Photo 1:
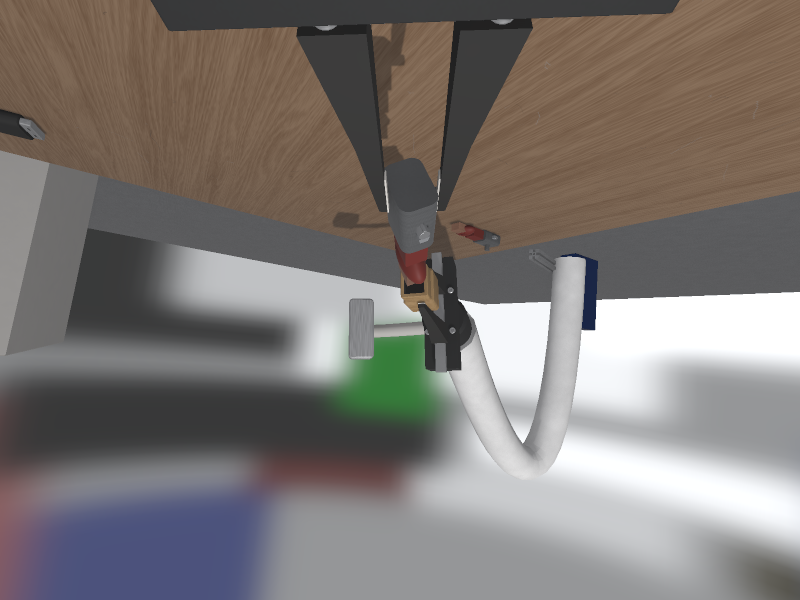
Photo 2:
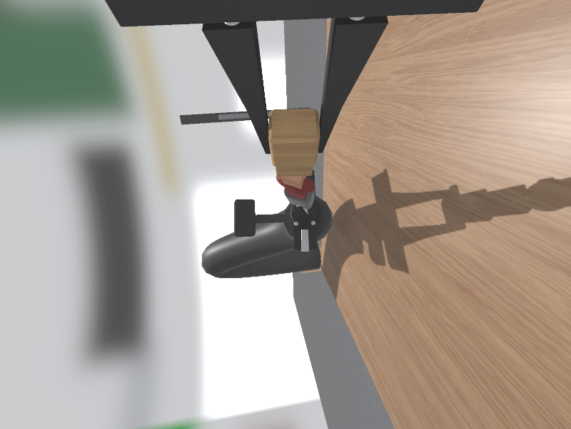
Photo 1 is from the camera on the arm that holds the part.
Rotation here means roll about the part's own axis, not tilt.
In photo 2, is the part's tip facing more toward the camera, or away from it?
toward

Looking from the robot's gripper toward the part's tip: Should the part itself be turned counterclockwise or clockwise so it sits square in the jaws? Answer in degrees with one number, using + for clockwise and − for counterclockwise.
21

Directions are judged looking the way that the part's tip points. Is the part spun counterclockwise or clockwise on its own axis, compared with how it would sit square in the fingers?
counterclockwise

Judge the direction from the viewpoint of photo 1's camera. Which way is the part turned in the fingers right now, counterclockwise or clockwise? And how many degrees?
counterclockwise, 21°

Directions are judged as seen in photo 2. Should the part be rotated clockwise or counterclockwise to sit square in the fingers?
counterclockwise
